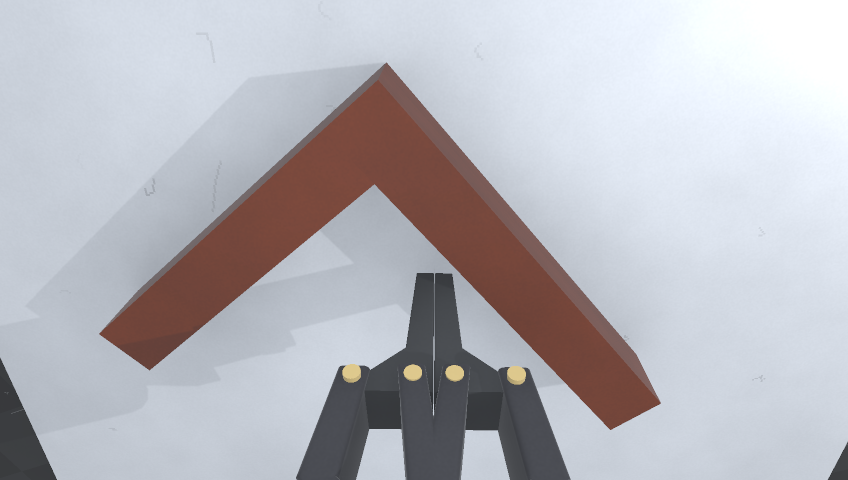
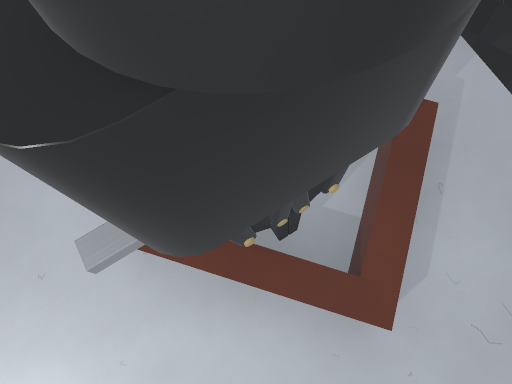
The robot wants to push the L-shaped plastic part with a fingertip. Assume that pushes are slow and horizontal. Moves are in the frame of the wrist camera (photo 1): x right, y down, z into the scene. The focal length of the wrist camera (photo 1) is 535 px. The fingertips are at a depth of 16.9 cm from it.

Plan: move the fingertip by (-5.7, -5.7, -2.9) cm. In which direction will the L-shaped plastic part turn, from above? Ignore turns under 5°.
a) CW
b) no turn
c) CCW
b

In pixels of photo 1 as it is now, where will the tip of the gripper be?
(220, 86)

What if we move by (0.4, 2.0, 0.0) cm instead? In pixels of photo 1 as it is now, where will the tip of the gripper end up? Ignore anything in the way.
(447, 354)
